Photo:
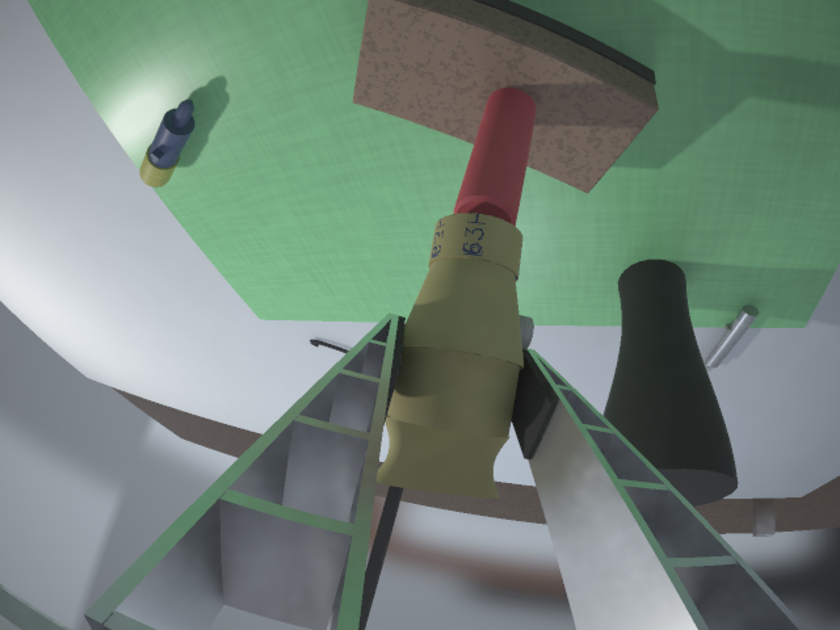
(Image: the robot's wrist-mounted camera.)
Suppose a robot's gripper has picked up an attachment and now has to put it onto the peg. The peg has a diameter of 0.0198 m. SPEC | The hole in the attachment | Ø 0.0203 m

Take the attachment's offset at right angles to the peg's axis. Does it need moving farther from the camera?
No.

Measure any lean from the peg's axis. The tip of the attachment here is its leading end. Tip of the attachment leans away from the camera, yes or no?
No

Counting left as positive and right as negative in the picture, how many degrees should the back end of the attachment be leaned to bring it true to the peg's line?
6°
